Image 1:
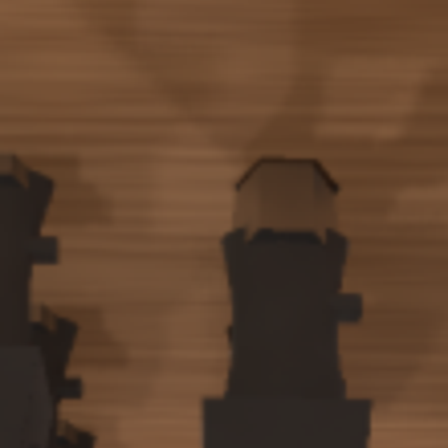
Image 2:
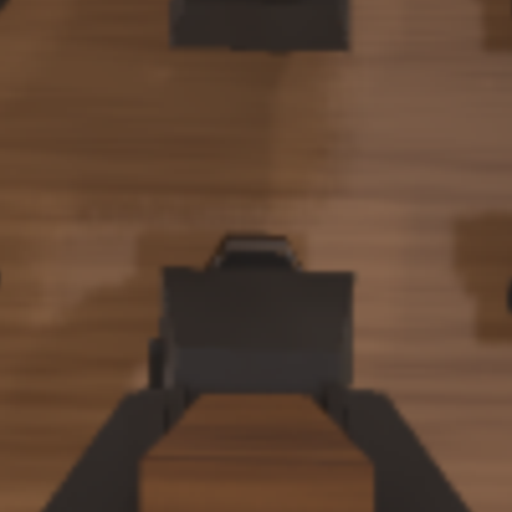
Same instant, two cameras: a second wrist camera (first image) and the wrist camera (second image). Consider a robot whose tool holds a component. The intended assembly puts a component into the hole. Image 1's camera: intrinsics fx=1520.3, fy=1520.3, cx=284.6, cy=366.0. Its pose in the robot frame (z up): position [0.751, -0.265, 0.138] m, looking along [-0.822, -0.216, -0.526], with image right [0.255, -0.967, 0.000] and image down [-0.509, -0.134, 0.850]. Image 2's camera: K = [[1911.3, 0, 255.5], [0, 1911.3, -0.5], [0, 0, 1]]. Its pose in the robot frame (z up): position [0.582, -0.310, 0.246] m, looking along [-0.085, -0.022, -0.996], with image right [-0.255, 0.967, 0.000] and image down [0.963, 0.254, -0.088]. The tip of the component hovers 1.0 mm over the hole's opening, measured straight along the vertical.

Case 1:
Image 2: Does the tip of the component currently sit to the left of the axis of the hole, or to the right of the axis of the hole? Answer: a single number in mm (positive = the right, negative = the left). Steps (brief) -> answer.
Tip at (255, 287), hole at (253, 285)
Gap along the axis ≈ 1.0 mm
Pushed straight in, it lands at (255, 286)
Its miss has a component of 2.3 px to the right
Scale that way ≈ 8.18 px/mm
Offset = 2.3 / 8.18 = 0.3 mm
Answer: 0.3
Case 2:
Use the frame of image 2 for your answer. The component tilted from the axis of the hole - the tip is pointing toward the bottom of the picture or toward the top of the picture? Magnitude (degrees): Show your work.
Tip at (255, 287)
50 mm back along its center line: (256, 368)
If it were straight, that would be at (255, 319)
The difference has a component of 48.8 px toward the bottom of the picture
At about 10.58 px/mm, that's 48.8 / 10.58 = 4.6 mm
Its rear end leans asin(4.6 / 50) = 5° that way, so its tip points toward the top of the picture
Answer: Up, 5°
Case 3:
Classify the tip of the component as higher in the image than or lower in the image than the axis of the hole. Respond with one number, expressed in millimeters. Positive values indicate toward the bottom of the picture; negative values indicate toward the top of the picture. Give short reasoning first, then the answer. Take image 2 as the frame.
Tip at (255, 287), hole at (253, 285)
Gap along the axis ≈ 1.0 mm
Pushed straight in, it lands at (255, 286)
Its miss has a component of 1.1 px toward the bottom of the picture
Scale that way ≈ 8.26 px/mm
Offset = 1.1 / 8.26 = 0.1 mm
Answer: 0.1
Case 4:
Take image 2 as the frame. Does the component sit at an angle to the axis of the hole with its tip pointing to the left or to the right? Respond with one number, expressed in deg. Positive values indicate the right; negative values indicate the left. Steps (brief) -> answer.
Tip at (255, 287)
50 mm back along its center line: (256, 368)
If it were straight, that would be at (255, 319)
The difference has a component of 0.2 px to the right
At about 10.46 px/mm, that's 0.2 / 10.46 = 0.0 mm
Its rear end leans asin(0.0 / 50) = 0° that way
Answer: 0
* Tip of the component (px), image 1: (285, 192)
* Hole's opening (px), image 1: (287, 187)
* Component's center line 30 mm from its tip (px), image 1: (285, 372)
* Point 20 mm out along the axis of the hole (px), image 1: (287, 311)
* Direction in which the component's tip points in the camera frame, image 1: [0.00, -0.80, 0.60]
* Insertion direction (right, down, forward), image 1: [0.00, -0.85, 0.53]
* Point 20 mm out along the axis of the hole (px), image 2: (253, 296)
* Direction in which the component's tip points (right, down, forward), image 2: [0.00, 0.00, 1.00]
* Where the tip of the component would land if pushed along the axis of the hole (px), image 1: (285, 187)
